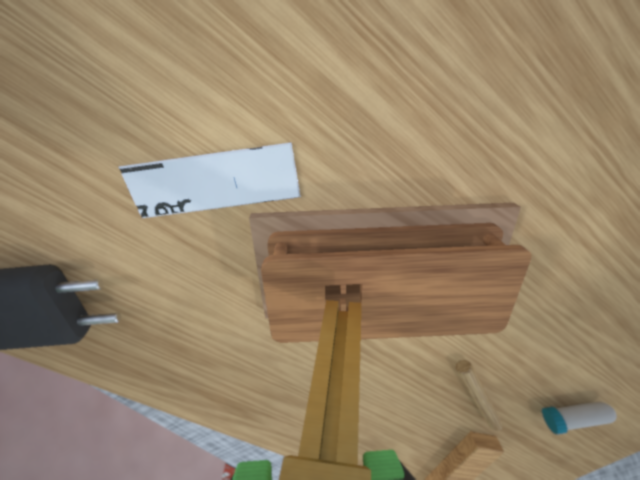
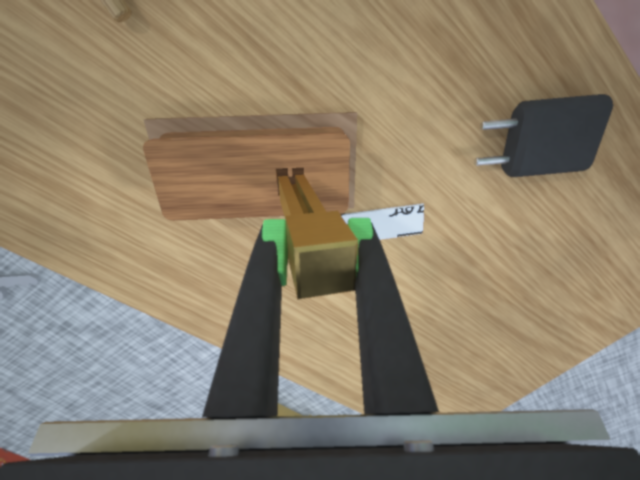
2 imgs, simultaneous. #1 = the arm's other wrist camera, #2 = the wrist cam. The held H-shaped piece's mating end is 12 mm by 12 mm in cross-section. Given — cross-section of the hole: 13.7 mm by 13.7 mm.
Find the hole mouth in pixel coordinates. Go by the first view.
[343, 299]
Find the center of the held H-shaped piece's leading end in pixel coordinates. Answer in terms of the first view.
[343, 314]
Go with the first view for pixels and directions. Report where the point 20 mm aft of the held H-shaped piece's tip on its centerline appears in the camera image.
[338, 362]
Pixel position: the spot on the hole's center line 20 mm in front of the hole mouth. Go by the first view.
[349, 341]
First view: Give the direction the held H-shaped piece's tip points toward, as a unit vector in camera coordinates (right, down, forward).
[0.14, -0.47, 0.87]
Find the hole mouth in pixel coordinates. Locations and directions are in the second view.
[290, 181]
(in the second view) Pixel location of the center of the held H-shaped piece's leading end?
[291, 187]
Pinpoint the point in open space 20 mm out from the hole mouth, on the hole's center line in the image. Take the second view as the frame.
[289, 195]
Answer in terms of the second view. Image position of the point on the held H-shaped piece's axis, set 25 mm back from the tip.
[300, 208]
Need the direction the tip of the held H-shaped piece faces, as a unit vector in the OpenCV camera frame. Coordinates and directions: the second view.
[-0.21, -0.46, 0.86]
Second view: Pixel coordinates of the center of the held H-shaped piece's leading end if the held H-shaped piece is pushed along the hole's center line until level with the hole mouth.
[292, 182]
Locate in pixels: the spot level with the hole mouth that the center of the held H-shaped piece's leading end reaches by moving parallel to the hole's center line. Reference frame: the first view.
[341, 298]
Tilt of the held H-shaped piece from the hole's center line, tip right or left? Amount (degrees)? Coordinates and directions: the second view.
Left, 9°
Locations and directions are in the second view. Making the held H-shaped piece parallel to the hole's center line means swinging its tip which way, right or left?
Right
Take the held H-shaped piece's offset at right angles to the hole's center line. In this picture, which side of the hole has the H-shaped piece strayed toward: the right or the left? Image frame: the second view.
It has strayed toward the right.
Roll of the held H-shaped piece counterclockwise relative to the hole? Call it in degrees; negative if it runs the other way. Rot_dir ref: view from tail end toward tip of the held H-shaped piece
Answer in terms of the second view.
-1
